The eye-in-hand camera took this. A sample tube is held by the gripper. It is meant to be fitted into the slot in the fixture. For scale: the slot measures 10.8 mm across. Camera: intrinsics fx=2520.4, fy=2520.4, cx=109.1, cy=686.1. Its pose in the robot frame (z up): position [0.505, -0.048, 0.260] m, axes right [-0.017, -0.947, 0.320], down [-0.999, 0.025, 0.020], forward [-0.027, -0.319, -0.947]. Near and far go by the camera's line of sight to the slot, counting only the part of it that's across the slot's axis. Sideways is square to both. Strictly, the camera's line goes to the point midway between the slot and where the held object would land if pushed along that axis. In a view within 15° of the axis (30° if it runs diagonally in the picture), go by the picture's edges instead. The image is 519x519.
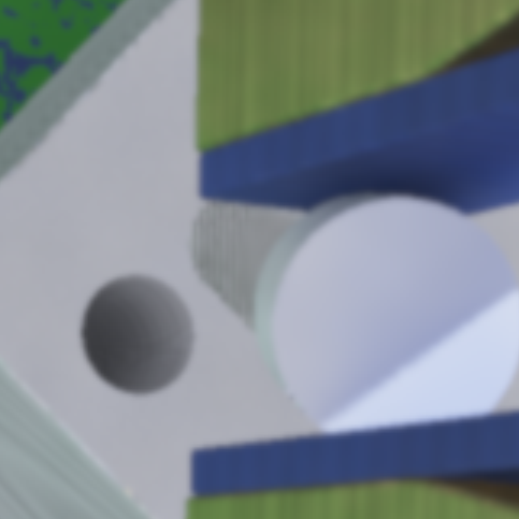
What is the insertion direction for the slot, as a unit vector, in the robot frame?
[0.00, 0.00, -1.00]

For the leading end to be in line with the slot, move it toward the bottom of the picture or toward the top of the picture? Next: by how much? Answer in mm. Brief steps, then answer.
Leading end at x=246, y=243, slot at x=138, y=334
Gap along the axis ≈ 25.7 mm
Pushed straight in, it lands at x=141, y=285
Its miss has a component of 45.3 px toward the top of the picture
Scale that way ≈ 11.21 px/mm
Offset = 45.3 / 11.21 = 4.0 mm
Answer: Down, 4.0 mm

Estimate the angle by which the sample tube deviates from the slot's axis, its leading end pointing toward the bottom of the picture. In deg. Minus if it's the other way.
-4

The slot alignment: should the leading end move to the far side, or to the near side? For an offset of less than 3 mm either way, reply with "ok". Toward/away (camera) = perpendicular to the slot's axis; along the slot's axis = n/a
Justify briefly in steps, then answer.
Leading end at x=246, y=243, slot at x=138, y=334
Gap along the axis ≈ 25.7 mm
Pushed straight in, it lands at x=141, y=285
Its miss has a component of 19.2 px to the far side
Scale that way ≈ 10.41 px/mm
Offset = 19.2 / 10.41 = 1.8 mm
Answer: ok

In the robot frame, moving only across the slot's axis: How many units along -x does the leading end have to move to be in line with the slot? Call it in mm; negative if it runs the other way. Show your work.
Move toward the bottom of the picture ≈ 4.0 mm, along [-0.94, -0.34, 0.00]
Move to the far side ≈ -1.8 mm, along [0.34, -0.94, 0.00]
x: 4.0 × -0.94 + -1.8 × 0.34 = -4.4 mm
Answer: 4.4

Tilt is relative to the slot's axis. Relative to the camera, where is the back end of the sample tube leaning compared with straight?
Toward the camera
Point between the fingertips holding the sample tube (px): x=307, y=335
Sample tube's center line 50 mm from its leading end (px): x=307, y=276
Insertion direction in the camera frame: [-0.32, -0.02, 0.95]
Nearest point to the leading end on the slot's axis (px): x=243, y=298
